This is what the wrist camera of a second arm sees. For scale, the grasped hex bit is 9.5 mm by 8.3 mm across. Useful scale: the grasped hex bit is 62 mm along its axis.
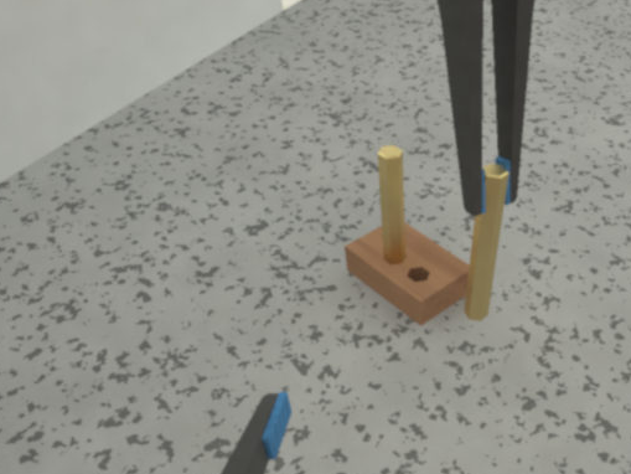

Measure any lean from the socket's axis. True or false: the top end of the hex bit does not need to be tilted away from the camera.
True
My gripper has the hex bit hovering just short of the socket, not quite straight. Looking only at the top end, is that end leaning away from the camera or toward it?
Away from the camera.
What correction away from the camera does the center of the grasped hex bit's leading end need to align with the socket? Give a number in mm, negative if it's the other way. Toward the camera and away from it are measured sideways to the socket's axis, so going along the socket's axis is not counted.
25.2
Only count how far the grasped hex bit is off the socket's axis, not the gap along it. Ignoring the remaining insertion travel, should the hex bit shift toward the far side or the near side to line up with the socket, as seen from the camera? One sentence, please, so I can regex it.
It should shift toward the far side.
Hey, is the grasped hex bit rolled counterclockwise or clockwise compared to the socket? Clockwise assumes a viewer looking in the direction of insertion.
clockwise
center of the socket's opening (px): [418, 274]
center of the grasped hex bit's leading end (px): [475, 314]
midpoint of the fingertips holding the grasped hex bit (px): [490, 207]
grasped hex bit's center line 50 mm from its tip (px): [490, 202]
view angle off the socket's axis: 49°
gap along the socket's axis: 2.3 mm
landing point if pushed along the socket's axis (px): [475, 318]
